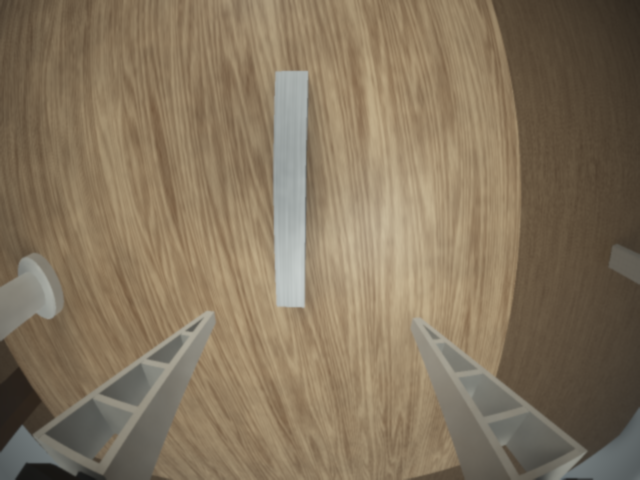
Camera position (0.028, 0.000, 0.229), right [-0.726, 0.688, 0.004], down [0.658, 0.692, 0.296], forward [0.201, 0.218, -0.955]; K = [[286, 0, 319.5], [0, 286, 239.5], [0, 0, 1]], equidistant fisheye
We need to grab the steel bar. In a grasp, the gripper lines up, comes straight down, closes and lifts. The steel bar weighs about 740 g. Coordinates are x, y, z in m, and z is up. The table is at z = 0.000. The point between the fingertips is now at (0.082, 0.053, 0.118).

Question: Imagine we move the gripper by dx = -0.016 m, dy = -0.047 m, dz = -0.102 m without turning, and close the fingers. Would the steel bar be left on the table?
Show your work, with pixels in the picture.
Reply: Open fingertips: (227, 193) and (350, 196)
Their height above the table: 0.015 m
Way in: clear.
The fingers overlap it by 0.007 m from their tips.
Width at the pads: 0.023 m
Once gripped, the pads press on it head-on.
Weight: about 740 g
Center of mass: (290, 193), 0.000 m horizontally from the middle of where it's gripped
The pads can hold that.
Answer: No
